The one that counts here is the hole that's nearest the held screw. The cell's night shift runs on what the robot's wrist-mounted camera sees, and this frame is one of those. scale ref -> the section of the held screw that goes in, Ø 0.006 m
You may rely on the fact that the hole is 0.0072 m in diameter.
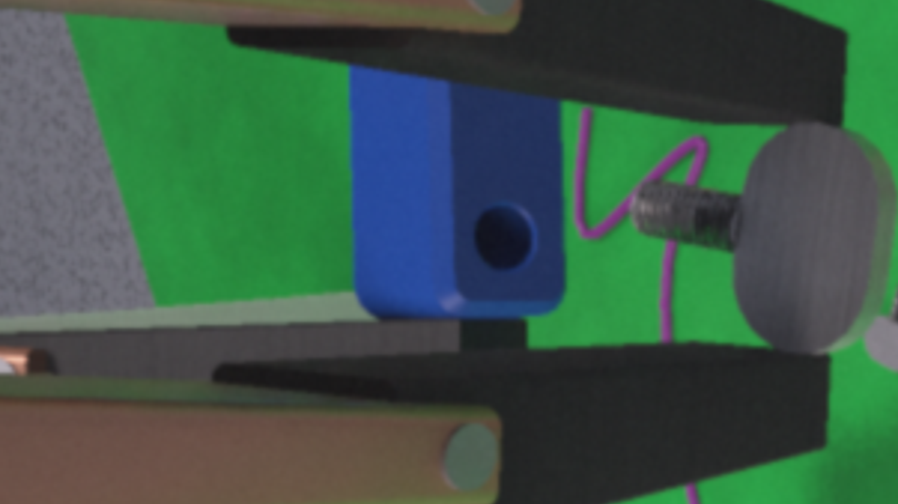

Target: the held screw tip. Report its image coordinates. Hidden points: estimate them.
[650, 207]
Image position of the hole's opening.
[506, 237]
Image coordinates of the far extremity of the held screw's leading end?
[669, 204]
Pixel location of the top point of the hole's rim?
[501, 205]
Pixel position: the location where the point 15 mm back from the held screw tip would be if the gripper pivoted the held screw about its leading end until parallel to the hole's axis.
[756, 196]
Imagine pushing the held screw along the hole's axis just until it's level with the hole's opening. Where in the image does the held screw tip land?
[487, 223]
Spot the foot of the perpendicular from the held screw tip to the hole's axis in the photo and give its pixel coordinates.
[668, 222]
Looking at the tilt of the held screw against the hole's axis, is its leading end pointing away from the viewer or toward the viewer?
toward
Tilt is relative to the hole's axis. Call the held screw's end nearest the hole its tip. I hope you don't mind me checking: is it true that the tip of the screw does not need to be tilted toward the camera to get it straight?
Yes
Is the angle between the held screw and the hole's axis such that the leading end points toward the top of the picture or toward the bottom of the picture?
up
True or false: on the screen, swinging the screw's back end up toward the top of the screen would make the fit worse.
False
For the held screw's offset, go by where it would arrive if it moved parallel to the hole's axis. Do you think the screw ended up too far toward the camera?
Yes
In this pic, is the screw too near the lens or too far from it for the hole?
Too near
